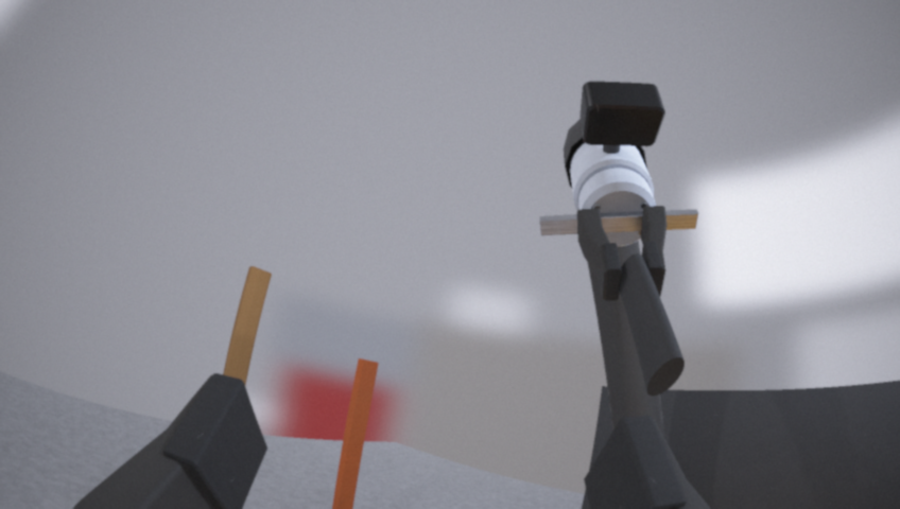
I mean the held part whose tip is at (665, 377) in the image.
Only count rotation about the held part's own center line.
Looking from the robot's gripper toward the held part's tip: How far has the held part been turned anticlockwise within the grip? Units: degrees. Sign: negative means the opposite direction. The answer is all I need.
17
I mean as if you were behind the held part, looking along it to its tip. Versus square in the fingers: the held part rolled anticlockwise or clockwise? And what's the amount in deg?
17° anticlockwise
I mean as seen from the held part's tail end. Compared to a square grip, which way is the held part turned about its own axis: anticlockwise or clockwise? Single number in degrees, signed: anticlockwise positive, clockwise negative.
17
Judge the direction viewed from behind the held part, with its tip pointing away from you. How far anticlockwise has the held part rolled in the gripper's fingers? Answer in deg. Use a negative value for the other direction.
17
